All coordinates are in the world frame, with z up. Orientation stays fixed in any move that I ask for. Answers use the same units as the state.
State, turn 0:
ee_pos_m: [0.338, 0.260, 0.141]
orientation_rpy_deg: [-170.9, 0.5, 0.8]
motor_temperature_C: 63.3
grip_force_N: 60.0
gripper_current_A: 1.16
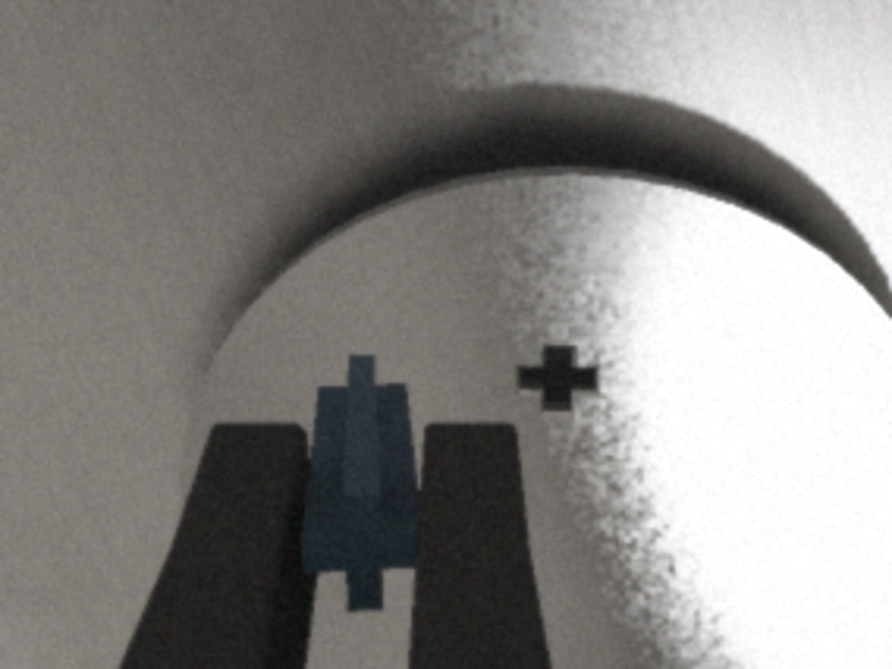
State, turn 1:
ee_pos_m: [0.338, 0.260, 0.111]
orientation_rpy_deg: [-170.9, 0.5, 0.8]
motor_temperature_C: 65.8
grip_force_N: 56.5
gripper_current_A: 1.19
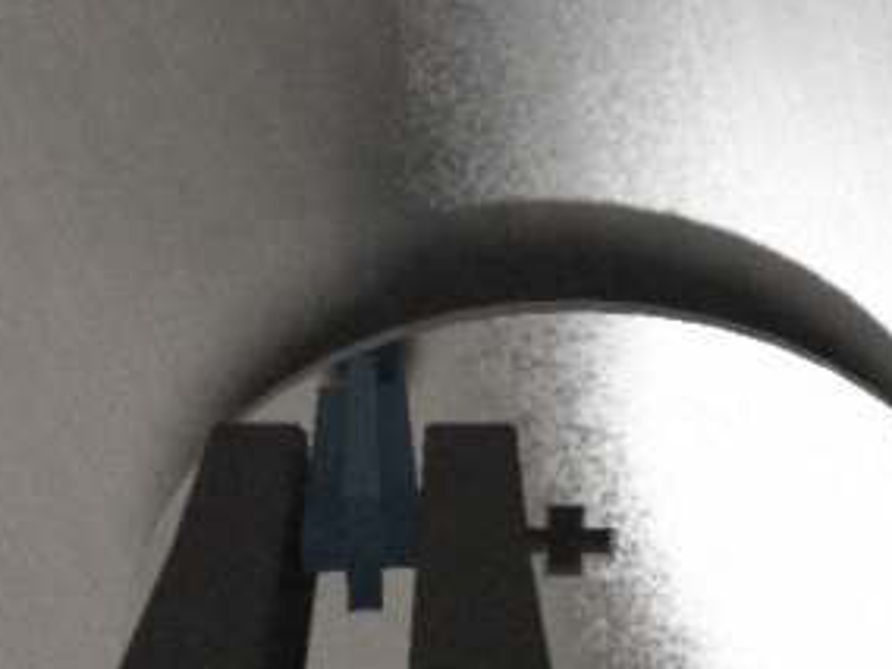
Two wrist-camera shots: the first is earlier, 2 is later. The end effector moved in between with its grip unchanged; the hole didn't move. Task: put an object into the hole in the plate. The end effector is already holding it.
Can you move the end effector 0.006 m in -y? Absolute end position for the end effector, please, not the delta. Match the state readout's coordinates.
[0.338, 0.254, 0.111]
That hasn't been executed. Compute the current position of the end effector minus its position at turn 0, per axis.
[0.000, 0.000, -0.030]
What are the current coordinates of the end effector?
[0.338, 0.260, 0.111]
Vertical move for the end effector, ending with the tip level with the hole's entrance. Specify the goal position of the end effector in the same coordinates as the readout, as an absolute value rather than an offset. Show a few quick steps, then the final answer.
Now at [0.338, 0.260, 0.111]
Move by [0.000, 0.000, -0.002]
x: 0.338 + 0.000 = 0.338
y: 0.260 + 0.000 = 0.260
z: 0.111 - 0.002 = 0.109
=> [0.338, 0.260, 0.109]
